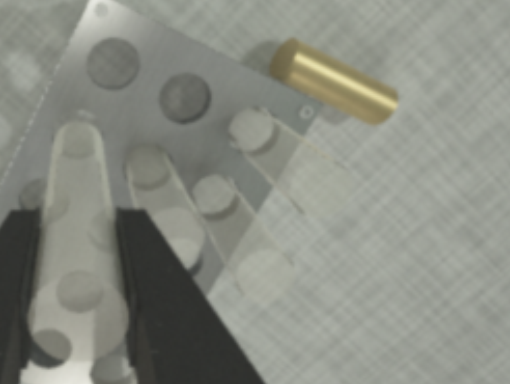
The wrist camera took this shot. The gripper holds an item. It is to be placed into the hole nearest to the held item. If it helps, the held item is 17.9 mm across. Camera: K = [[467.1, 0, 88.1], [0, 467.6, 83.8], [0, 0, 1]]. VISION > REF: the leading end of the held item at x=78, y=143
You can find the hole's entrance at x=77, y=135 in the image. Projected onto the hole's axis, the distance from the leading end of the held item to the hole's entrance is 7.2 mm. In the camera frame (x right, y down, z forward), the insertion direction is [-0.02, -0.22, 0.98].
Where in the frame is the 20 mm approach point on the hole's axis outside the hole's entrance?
x=77, y=153
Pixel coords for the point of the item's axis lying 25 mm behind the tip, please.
x=78, y=170
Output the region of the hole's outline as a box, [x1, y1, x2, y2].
[51, 109, 103, 159]
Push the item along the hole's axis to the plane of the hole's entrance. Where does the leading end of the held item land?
x=78, y=137
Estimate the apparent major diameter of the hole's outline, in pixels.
52 px
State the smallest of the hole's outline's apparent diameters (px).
49 px
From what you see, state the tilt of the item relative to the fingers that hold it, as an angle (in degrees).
0°
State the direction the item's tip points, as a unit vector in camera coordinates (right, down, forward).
[-0.02, -0.21, 0.98]
